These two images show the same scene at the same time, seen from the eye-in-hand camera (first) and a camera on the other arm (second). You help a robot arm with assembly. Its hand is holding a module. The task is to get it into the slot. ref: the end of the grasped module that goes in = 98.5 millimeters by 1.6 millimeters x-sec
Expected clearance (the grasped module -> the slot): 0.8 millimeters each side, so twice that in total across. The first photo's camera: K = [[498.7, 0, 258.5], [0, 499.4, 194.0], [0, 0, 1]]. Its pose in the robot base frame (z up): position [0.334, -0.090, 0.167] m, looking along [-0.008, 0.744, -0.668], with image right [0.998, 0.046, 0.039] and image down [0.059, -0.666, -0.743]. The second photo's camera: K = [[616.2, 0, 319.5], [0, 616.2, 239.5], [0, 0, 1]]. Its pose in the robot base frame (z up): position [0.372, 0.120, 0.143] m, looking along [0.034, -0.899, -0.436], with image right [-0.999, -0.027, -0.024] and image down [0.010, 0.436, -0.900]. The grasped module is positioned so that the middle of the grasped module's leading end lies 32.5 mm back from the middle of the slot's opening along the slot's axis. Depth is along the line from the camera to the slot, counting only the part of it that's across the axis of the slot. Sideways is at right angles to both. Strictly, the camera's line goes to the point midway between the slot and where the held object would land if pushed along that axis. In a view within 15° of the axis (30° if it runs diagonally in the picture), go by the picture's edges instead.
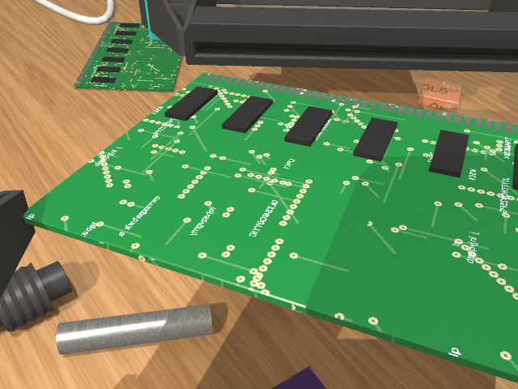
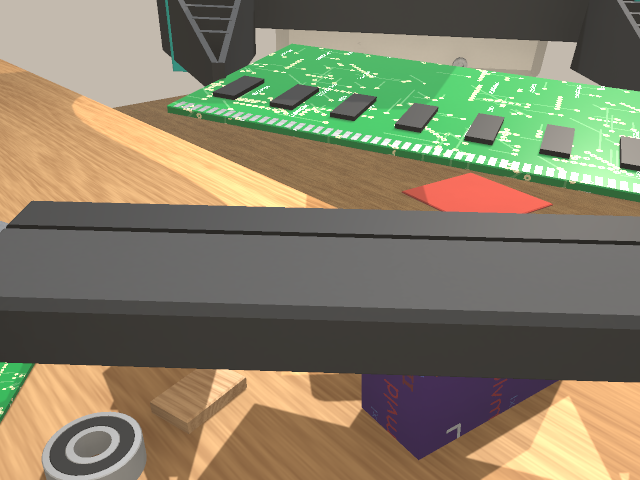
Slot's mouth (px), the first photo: (375, 53)
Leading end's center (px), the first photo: (396, 107)
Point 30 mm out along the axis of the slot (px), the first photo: (392, 104)
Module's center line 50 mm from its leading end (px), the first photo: (330, 248)
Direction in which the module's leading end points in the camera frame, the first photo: [0.40, -0.55, 0.73]
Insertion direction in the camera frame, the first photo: [0.05, -0.61, 0.79]
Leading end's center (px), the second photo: (388, 151)
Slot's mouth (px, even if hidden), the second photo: (405, 239)
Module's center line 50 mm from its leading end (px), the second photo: (447, 81)
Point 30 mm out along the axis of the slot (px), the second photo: (391, 158)
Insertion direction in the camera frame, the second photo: [-0.03, 0.50, -0.87]
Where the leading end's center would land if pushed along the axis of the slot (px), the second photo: (403, 236)
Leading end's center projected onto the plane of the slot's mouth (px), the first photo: (376, 51)

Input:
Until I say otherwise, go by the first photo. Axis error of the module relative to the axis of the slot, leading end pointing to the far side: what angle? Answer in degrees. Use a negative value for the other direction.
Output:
10

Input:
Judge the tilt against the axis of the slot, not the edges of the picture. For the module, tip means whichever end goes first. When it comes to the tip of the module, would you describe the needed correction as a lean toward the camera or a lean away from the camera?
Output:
Toward

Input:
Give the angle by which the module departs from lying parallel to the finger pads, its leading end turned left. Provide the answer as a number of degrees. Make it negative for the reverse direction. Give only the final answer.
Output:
-21

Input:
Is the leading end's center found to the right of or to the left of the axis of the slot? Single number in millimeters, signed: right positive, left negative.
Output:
1

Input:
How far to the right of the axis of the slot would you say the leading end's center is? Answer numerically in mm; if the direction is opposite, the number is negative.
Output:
1

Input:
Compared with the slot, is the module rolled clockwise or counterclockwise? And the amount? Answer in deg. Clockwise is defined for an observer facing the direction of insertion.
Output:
Counterclockwise, 1 degree

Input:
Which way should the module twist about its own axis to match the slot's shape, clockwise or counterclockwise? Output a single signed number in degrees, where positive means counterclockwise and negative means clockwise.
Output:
-1

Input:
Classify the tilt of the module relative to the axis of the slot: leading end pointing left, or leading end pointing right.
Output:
Right
